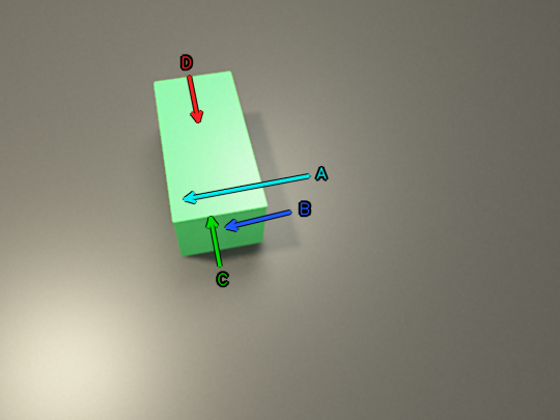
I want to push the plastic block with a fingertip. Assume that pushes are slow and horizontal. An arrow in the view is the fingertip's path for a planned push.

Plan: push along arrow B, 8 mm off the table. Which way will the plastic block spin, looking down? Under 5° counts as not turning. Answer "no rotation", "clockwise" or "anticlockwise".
clockwise

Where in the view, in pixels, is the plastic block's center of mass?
[207, 159]

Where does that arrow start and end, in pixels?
From [289, 212] to [227, 227]
